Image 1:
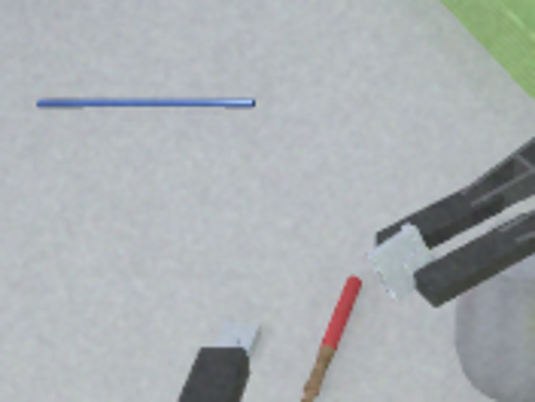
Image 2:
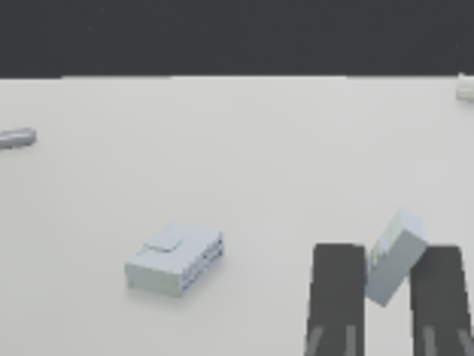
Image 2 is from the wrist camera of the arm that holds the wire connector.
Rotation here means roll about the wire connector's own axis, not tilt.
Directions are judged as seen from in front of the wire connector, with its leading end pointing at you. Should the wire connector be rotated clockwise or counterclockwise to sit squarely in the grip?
clockwise
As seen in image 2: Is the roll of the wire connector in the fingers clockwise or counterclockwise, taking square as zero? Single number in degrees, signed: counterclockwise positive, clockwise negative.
-31
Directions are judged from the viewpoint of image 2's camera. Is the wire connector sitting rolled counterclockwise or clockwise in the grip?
clockwise
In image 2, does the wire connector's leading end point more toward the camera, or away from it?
away
